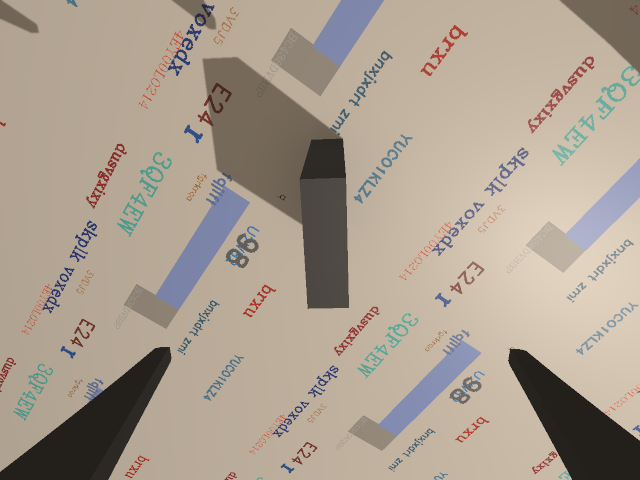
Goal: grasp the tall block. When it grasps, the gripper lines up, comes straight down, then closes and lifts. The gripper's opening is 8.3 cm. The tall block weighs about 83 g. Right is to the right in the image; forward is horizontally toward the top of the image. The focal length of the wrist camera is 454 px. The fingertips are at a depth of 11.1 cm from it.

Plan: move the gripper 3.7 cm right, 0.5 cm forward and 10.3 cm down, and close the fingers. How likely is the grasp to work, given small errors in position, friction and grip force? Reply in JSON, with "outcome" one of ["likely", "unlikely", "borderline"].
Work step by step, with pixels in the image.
Open fingertips: [326, 207] and [512, 206]
Their height above the table: 6.4 cm
Way in: a finger hits the tall block at [325, 230].
Answer: {"outcome": "unlikely"}

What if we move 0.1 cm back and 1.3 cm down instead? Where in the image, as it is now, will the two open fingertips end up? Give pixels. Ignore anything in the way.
[187, 326] and [491, 328]

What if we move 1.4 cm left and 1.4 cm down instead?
[137, 320] and [437, 321]

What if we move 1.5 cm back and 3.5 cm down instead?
[211, 326] and [464, 327]

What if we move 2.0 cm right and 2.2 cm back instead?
[255, 423] and [574, 427]

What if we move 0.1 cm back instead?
[171, 357] and [508, 359]

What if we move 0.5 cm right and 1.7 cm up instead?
[167, 401] and [562, 405]

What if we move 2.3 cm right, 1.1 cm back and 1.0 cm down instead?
[271, 363] and [576, 365]
